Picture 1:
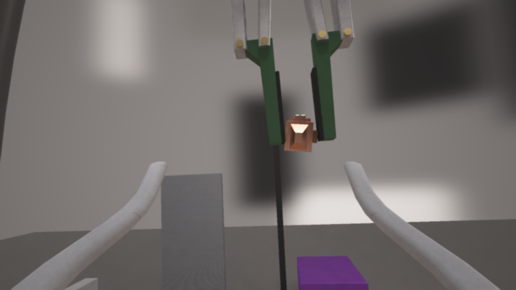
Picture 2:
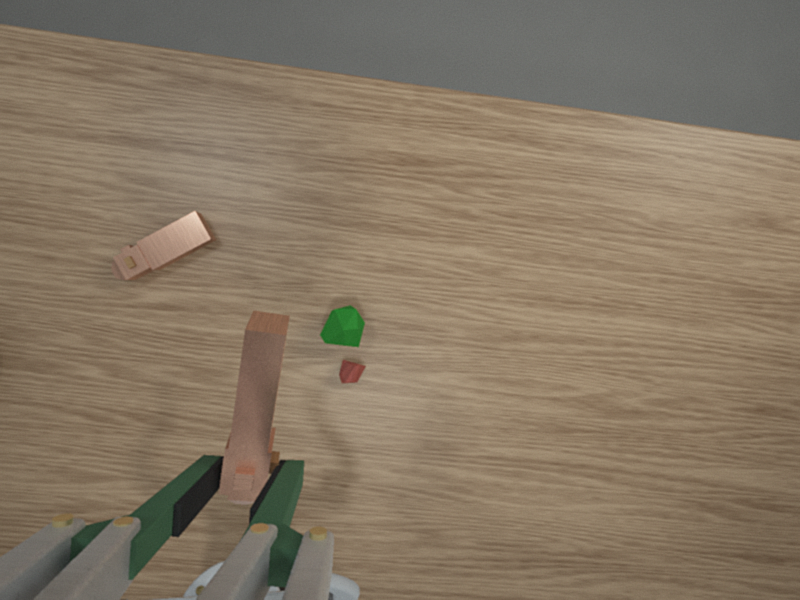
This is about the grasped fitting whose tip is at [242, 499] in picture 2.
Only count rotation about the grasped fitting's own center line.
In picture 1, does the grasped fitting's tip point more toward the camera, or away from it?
toward
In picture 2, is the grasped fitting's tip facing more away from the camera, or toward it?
away
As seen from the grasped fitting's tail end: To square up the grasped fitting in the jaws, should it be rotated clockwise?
yes
